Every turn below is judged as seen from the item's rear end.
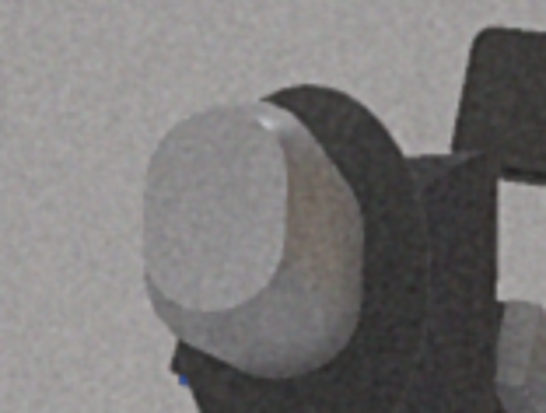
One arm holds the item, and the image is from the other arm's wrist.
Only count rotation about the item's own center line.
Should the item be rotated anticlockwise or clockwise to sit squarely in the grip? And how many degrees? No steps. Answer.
11° anticlockwise
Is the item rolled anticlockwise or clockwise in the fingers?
Clockwise
